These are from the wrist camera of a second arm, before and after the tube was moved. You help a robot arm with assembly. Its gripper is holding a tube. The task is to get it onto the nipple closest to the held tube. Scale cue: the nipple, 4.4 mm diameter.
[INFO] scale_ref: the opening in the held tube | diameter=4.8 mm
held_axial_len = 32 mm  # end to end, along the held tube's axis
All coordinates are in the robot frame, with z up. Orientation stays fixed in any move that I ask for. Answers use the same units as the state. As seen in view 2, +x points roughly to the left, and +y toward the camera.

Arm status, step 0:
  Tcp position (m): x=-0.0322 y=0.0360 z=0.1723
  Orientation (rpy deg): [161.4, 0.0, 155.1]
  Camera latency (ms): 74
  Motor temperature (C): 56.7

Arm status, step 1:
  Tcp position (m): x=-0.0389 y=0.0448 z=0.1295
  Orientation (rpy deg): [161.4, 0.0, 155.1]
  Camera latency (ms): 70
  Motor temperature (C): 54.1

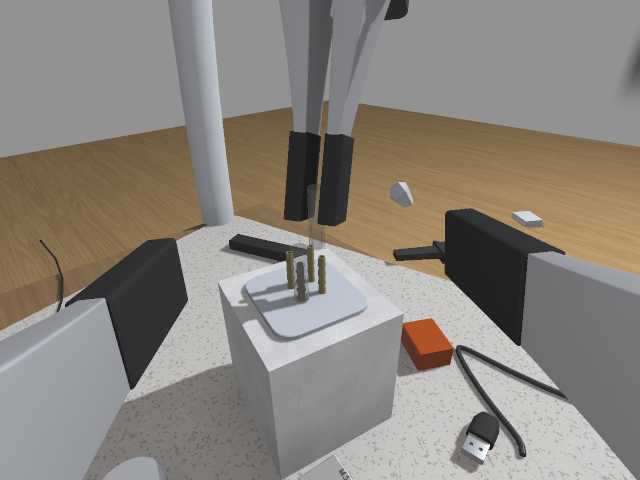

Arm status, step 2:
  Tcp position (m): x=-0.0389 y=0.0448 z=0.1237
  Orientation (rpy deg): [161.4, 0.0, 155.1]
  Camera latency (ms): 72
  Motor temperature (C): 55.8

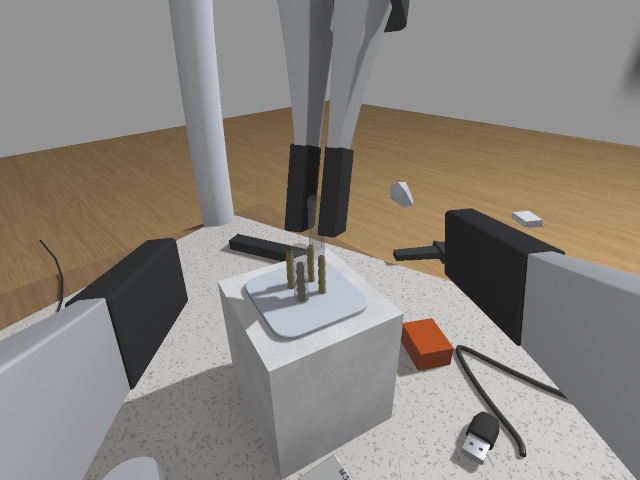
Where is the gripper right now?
x=-0.0389 y=0.0448 z=0.1237
